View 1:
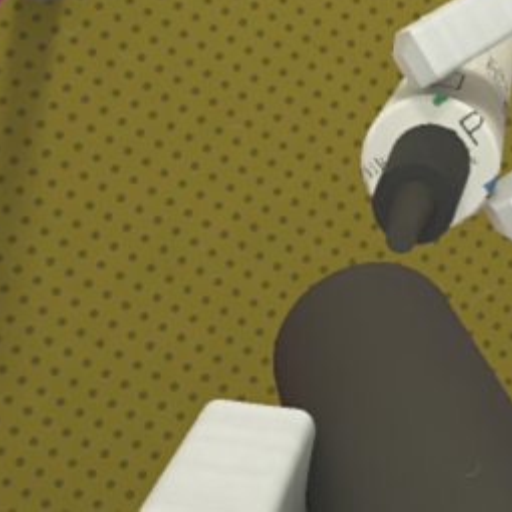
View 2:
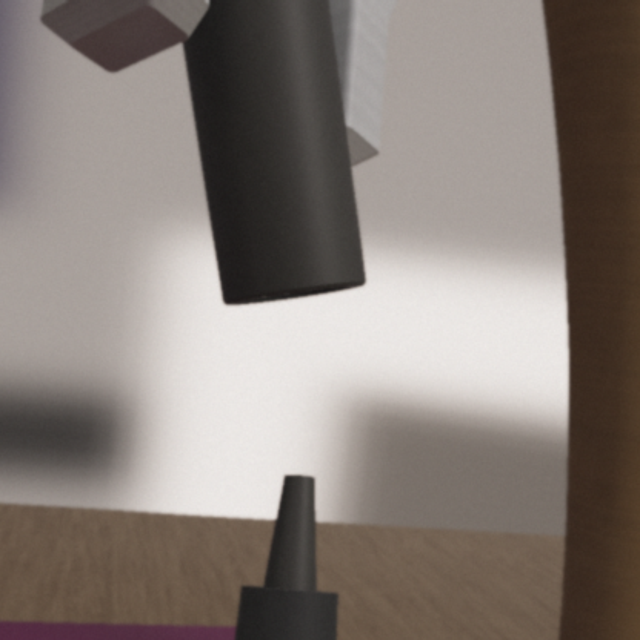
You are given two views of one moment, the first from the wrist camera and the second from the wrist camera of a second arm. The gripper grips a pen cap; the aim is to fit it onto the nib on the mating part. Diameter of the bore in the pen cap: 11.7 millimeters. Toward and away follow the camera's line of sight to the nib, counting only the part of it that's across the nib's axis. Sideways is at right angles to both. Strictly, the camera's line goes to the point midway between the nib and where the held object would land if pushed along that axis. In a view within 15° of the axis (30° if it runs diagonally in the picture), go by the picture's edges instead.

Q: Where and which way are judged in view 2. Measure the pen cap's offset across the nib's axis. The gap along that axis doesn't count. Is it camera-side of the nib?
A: No.
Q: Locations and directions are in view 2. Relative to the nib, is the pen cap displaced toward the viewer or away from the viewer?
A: Away from the viewer
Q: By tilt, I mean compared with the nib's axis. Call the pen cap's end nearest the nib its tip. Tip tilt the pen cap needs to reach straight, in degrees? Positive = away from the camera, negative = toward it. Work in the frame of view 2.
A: -17°
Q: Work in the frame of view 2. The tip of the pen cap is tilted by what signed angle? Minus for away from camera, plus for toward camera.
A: -17°
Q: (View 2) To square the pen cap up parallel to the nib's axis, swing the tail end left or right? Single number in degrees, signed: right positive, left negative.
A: 13
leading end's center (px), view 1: (366, 348)
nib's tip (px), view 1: (400, 238)
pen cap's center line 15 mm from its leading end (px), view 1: (411, 452)
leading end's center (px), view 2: (295, 295)
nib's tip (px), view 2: (299, 476)
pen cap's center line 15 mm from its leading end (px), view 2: (273, 145)
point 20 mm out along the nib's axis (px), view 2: (316, 278)
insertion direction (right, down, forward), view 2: [-0.08, 0.98, -0.18]
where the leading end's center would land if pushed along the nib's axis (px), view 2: (279, 476)
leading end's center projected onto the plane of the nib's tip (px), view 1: (398, 263)
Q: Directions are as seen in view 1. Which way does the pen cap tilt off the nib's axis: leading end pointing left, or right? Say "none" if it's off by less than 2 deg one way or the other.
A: left
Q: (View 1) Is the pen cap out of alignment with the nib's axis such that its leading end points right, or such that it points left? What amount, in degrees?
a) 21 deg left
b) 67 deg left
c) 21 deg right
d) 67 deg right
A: a
